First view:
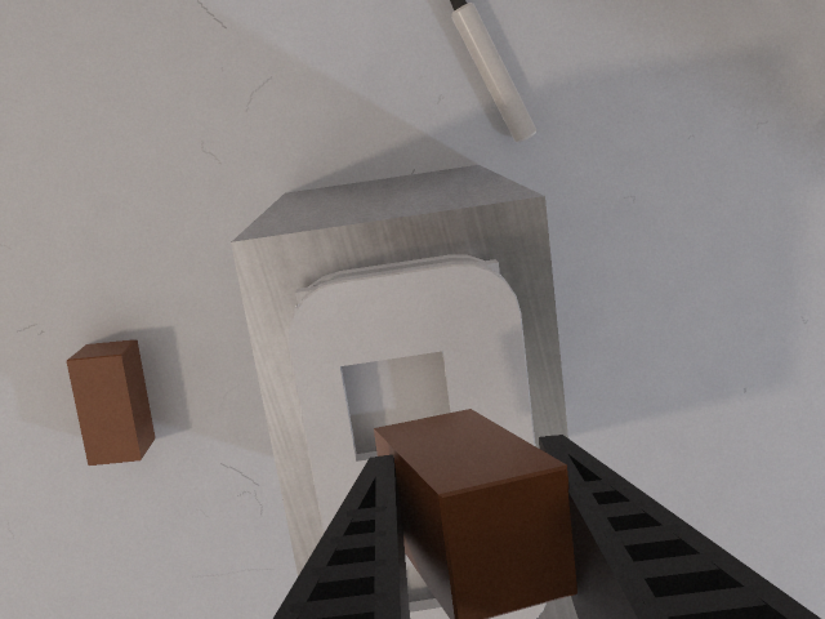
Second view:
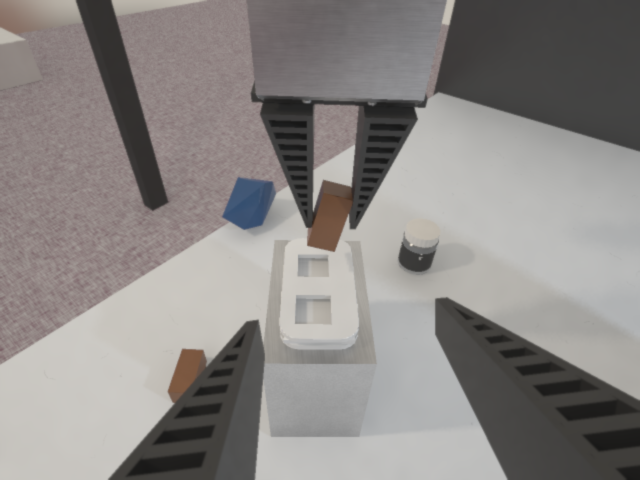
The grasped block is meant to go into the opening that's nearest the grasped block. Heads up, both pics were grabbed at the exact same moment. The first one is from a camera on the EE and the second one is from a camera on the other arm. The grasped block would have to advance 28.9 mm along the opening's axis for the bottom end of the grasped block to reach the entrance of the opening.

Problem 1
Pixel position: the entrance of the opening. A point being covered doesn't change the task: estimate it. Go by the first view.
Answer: [399, 407]
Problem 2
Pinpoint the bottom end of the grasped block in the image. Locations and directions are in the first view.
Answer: [428, 466]
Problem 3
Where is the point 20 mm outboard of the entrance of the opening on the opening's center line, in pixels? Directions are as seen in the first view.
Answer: [402, 440]
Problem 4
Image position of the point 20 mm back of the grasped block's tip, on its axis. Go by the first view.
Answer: [459, 496]
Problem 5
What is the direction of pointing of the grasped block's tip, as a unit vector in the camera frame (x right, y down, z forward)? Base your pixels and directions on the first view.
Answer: [-0.27, -0.08, 0.96]
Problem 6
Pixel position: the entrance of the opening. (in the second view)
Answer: [313, 265]
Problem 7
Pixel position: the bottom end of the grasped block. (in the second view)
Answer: [320, 241]
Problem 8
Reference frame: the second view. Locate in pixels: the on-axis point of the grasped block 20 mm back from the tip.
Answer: [327, 219]
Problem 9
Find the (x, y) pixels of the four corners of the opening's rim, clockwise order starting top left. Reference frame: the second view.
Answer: [298, 254], [328, 254], [329, 277], [297, 276]
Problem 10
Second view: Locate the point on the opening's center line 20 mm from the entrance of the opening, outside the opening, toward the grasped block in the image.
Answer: [313, 247]
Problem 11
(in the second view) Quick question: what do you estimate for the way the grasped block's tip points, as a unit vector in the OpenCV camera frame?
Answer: [-0.27, 0.80, 0.54]
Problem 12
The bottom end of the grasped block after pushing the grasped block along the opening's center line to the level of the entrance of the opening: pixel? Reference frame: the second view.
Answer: [319, 267]
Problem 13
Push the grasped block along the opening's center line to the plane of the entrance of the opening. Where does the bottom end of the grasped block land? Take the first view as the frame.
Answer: [420, 414]
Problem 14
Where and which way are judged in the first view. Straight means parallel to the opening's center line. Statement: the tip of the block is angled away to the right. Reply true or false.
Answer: false
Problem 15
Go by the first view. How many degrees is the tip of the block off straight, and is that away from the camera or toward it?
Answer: 8.0°, away from the camera
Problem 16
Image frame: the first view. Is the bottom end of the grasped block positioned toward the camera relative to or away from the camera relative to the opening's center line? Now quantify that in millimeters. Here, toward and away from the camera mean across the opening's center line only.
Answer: 3 mm away
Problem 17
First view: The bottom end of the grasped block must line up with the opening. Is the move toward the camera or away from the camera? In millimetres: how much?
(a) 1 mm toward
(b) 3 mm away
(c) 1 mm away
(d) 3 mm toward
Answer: d
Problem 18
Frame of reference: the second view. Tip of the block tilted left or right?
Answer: Left
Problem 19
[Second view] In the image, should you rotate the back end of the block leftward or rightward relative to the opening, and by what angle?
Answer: Leftward, 13.5°
